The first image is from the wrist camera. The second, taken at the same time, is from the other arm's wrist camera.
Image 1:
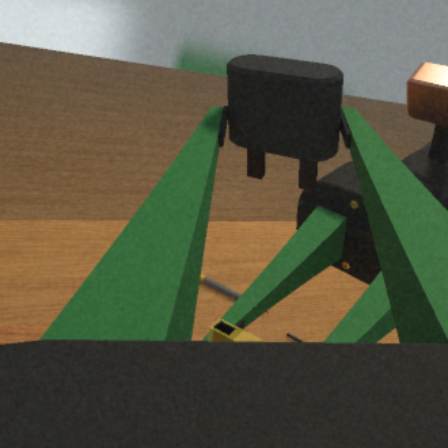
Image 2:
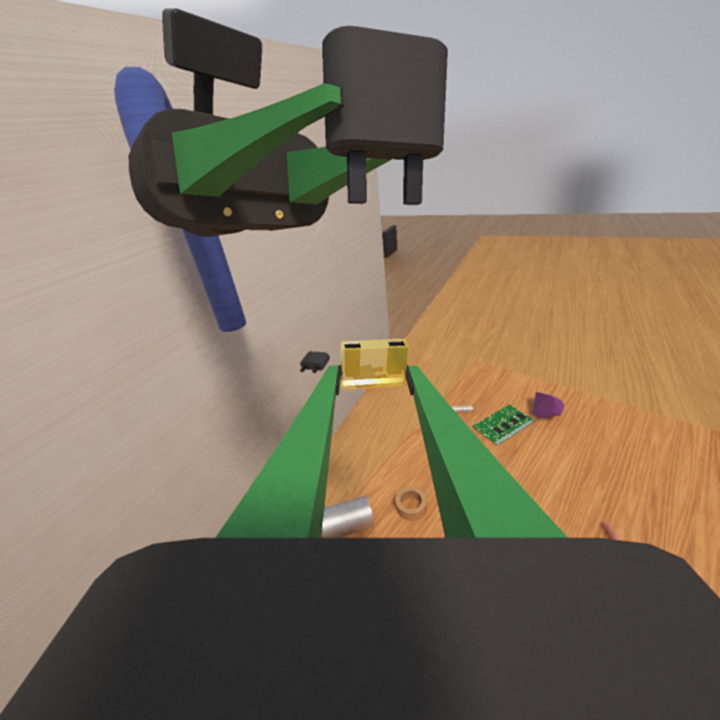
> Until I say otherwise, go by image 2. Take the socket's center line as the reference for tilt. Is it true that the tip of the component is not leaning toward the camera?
No
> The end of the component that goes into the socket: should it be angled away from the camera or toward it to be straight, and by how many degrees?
Away from the camera, 15.7°
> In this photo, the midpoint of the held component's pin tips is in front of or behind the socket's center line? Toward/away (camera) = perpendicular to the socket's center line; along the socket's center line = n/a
In front
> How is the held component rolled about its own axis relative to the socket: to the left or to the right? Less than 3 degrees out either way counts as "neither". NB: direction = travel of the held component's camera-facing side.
Right
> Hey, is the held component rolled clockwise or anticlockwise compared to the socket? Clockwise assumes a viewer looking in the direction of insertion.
Anticlockwise
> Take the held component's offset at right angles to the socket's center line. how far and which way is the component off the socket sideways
1.5 mm right
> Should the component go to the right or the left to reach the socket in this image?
The left
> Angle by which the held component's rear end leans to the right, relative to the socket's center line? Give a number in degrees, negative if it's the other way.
-2.9
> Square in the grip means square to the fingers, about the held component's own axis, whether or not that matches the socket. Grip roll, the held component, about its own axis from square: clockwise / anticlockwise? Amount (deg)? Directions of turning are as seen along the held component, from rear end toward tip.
22.2 degrees clockwise
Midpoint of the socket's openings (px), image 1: [246, 339]
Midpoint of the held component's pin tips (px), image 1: [281, 182]
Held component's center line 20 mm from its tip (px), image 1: [282, 138]
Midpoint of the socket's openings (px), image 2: [374, 344]
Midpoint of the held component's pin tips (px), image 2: [385, 204]
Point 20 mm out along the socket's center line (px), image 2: [376, 306]
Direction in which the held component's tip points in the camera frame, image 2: [0.01, 0.96, 0.28]
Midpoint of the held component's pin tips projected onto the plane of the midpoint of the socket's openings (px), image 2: [377, 353]
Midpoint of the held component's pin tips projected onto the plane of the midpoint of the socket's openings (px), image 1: [257, 329]
